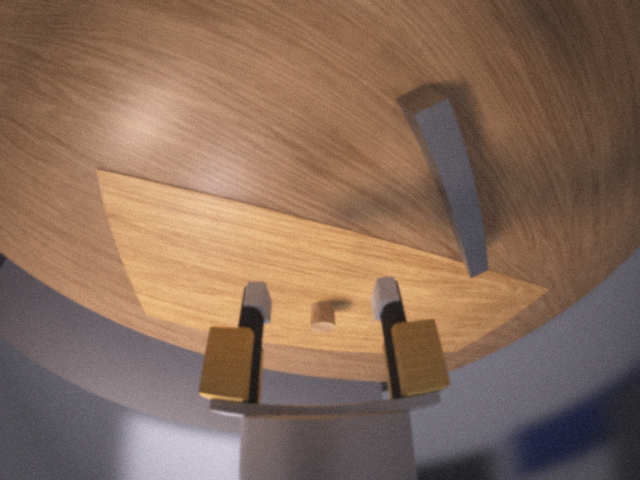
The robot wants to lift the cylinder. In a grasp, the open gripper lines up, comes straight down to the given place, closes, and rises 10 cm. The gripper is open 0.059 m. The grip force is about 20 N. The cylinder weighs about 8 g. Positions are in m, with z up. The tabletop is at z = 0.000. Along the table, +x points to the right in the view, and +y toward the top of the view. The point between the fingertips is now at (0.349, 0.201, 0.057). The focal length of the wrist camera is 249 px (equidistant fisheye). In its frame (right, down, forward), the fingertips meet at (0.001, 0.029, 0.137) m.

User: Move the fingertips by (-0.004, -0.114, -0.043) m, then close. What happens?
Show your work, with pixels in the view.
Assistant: Open fingertips: (287, 315) and (344, 313)
Their height above the table: 0.013 m
Way in: clear.
The fingers overlap it by 0.011 m from their tips.
Width at the pads: 0.025 m
Once gripped, the pads press on it head-on.
Weight: about 8 g
Center of mass: (322, 316), 0.006 m horizontally from the middle of where it's gripped
The pads can hold that.
Answer: It's held firmly, and lifts cleanly.
